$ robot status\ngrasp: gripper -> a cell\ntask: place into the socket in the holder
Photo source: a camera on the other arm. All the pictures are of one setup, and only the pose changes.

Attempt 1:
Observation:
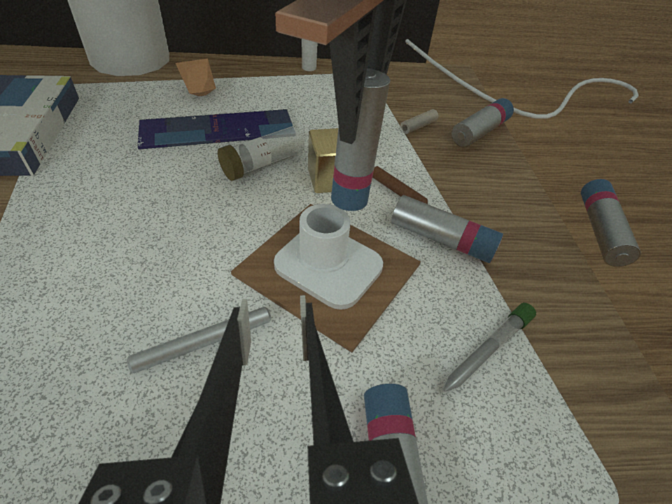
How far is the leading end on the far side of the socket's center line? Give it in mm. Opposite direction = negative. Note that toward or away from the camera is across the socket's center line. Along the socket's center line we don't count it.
6.4
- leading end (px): [349, 199]
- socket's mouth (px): [325, 220]
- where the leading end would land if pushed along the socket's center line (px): [347, 214]

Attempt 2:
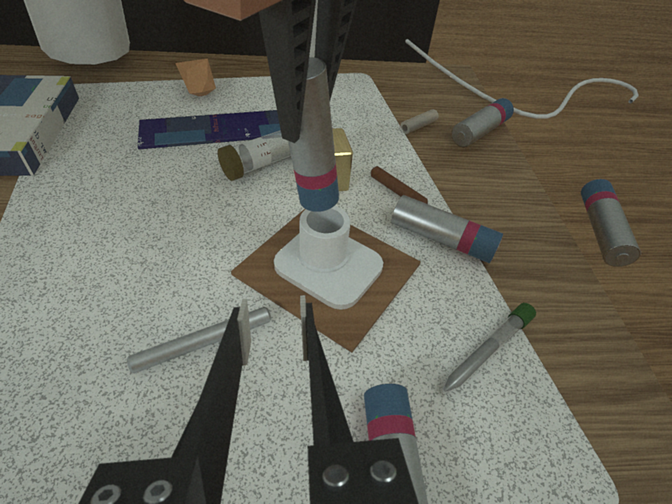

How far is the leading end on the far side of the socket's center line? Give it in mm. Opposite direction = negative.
-6.9
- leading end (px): [319, 198]
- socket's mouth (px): [325, 220]
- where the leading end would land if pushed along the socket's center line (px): [317, 228]

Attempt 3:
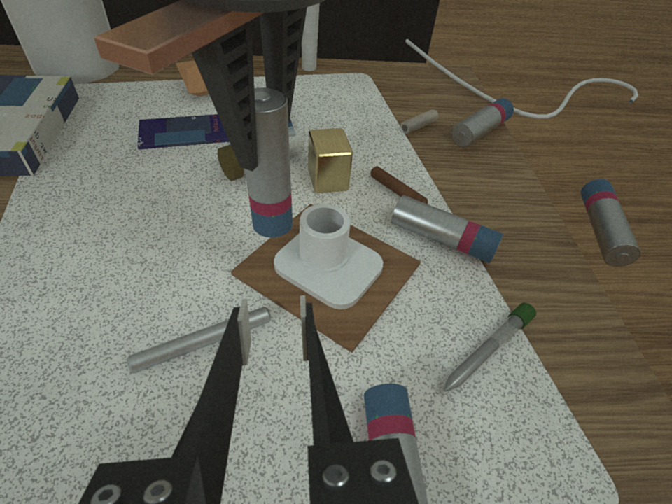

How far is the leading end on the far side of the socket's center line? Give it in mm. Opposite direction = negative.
-14.9
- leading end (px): [272, 224]
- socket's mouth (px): [325, 220]
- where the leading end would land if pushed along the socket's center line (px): [273, 238]

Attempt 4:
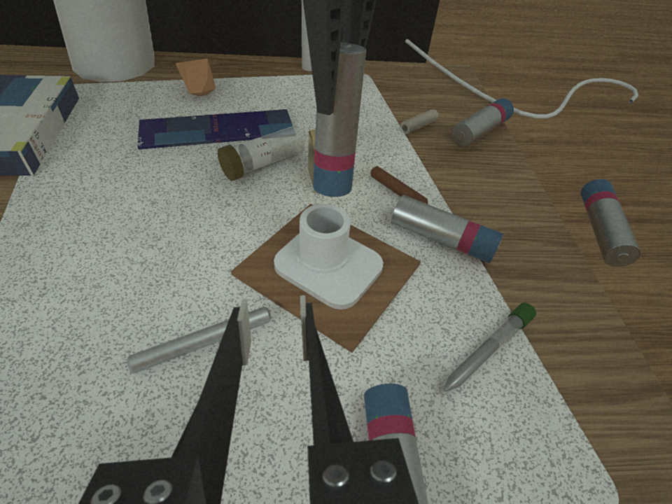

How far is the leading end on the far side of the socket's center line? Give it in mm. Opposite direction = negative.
2.1
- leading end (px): [332, 187]
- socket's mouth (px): [325, 220]
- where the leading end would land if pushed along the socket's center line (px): [330, 217]

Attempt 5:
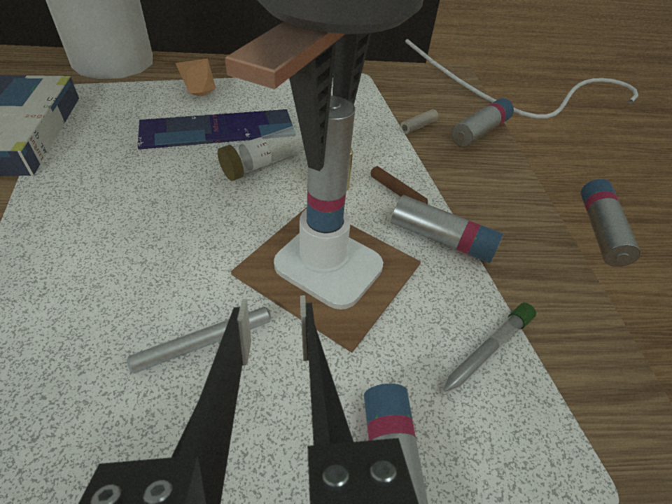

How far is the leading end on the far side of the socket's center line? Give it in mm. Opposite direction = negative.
-0.1
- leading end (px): [324, 219]
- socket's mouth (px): [325, 220]
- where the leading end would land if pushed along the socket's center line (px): [324, 220]

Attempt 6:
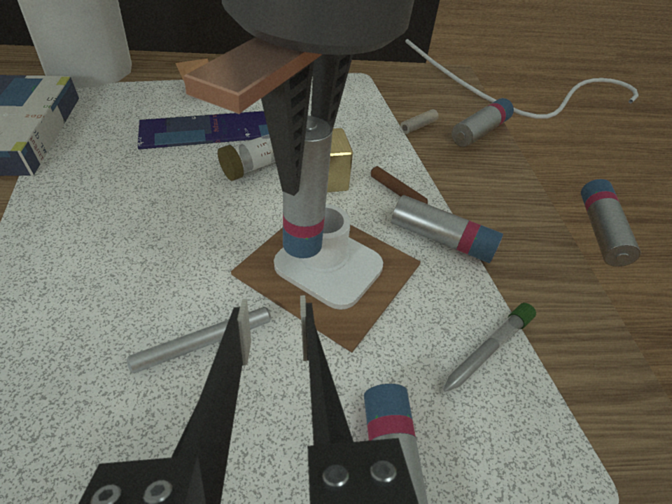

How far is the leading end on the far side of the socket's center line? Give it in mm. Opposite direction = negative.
-21.2
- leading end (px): [302, 244]
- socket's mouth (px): [325, 220]
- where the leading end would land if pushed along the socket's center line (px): [302, 245]

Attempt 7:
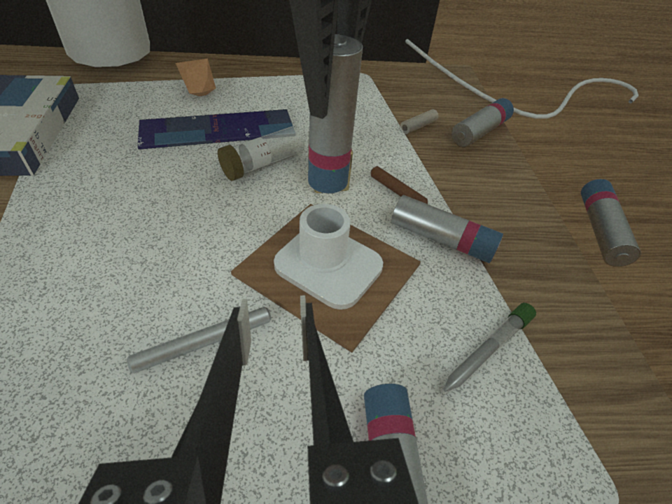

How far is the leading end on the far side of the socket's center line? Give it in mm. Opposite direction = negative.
0.0
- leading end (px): [327, 181]
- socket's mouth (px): [325, 220]
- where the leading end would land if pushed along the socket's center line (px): [325, 220]

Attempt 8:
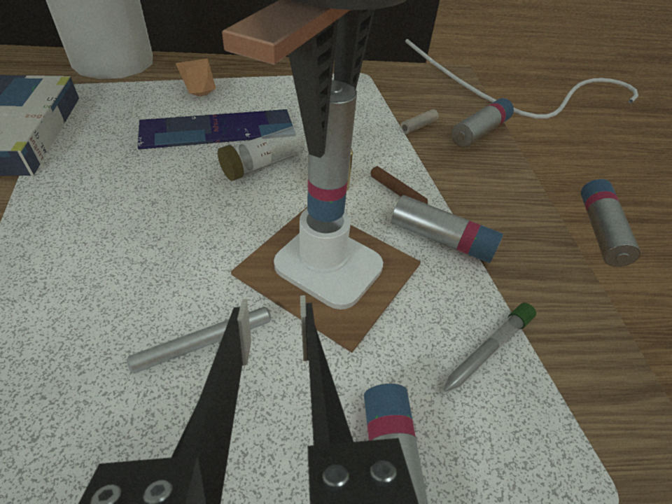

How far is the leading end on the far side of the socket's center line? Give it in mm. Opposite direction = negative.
0.0
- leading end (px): [325, 209]
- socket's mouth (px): [325, 220]
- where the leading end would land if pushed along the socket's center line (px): [325, 220]
